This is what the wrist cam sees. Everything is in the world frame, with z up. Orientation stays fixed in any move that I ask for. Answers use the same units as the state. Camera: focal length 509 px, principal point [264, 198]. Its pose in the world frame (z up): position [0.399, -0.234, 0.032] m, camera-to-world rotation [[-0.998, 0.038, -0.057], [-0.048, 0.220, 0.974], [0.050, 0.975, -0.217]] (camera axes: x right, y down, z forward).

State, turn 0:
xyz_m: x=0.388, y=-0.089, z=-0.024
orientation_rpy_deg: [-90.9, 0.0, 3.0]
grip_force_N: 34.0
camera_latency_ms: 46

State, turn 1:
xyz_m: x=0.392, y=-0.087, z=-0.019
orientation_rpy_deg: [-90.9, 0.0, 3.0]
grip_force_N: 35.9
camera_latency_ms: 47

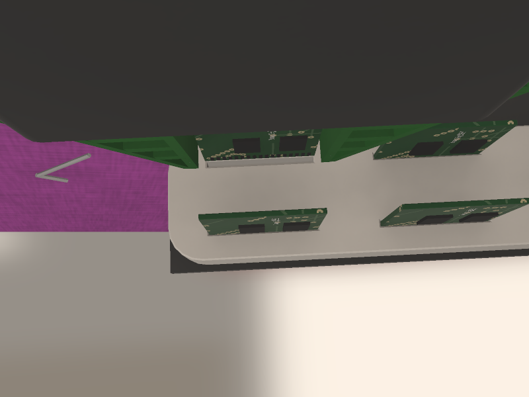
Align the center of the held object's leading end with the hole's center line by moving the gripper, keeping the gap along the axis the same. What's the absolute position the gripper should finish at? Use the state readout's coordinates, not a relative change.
x=0.392, y=-0.087, z=-0.019
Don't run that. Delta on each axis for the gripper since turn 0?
x=0.004, y=0.002, z=0.005
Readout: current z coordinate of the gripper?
-0.019
